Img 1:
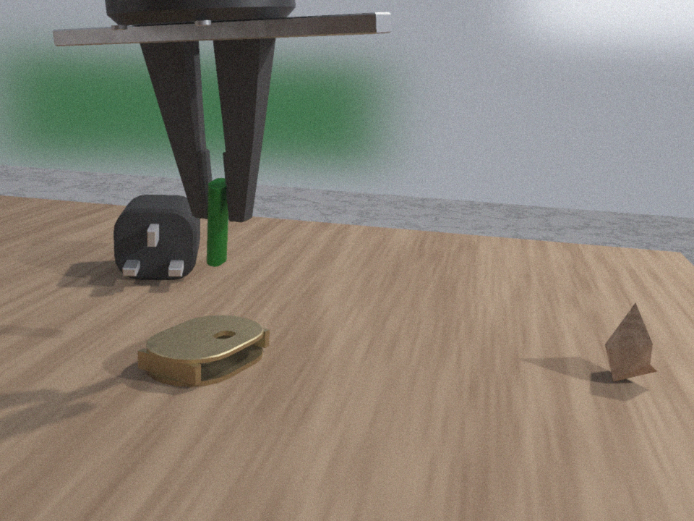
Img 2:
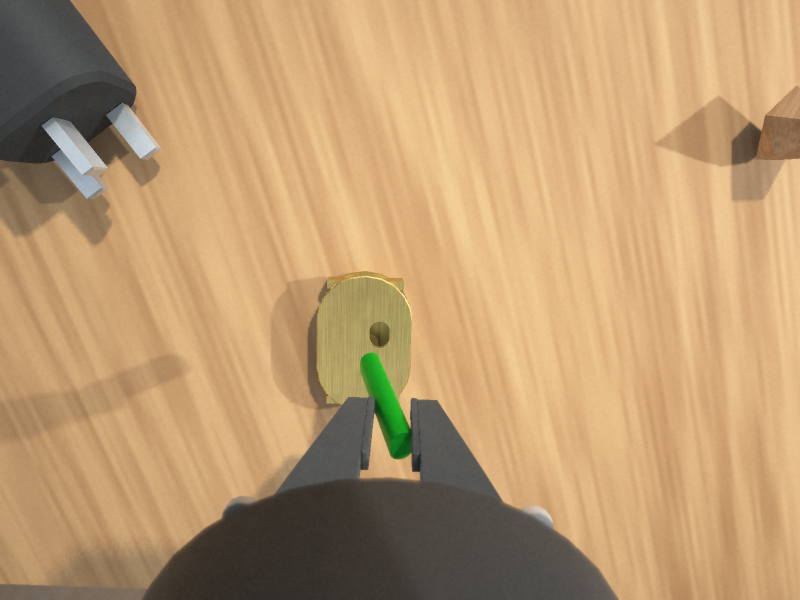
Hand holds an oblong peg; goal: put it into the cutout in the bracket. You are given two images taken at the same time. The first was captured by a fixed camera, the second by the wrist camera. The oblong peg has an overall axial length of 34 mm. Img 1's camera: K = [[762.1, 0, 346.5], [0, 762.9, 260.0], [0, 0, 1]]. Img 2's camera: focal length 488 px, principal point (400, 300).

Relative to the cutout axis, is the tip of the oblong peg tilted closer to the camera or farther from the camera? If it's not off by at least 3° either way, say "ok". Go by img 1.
Farther
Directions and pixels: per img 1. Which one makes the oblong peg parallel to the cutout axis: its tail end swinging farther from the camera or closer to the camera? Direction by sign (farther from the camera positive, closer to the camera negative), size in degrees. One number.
21
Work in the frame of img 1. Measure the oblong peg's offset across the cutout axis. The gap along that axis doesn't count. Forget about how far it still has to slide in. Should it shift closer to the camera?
Yes
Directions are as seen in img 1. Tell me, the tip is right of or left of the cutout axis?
Left
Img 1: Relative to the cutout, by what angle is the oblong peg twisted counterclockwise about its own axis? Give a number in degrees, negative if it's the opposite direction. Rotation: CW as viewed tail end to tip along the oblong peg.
0
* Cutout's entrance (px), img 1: (224, 334)
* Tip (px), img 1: (216, 260)
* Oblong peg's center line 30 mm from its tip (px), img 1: (218, 192)
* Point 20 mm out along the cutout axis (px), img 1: (224, 284)
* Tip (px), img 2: (369, 364)
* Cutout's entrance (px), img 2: (379, 334)
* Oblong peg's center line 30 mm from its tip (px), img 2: (397, 435)
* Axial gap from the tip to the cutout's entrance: 29.1 mm
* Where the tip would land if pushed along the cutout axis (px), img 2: (369, 336)
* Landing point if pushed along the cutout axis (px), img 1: (216, 333)
